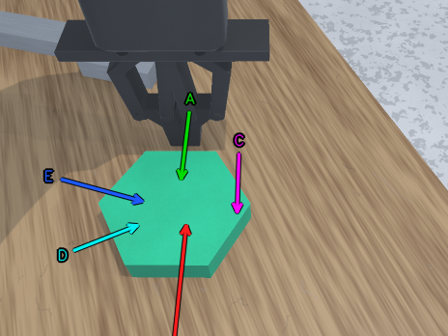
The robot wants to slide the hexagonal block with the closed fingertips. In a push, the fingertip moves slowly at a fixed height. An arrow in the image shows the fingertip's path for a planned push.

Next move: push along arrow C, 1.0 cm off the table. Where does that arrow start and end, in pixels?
From (238, 153) to (237, 211)

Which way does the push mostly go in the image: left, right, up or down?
down

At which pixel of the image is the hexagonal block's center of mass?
(176, 210)

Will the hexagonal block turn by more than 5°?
Yes
